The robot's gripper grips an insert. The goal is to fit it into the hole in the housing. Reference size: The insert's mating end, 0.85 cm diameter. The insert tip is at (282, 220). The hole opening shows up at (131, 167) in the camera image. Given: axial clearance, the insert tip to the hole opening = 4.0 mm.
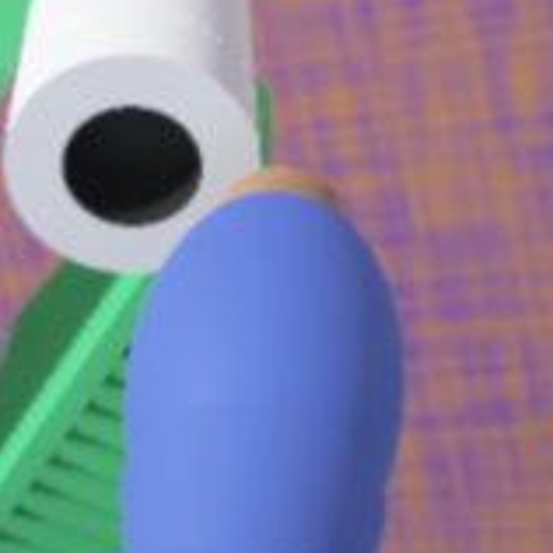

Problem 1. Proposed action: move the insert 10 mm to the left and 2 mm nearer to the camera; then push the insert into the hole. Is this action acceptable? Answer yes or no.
No. Tilt the insert's tail end 6 deg to the right, pivoting on its tip. Then make that move, and push it straight in.
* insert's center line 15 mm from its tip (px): (267, 365)
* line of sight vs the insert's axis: 33 deg
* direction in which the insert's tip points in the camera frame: [0.13, -0.49, 0.86]
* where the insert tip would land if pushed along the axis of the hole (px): (279, 187)
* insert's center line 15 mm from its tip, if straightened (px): (295, 364)
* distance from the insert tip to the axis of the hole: 10 mm
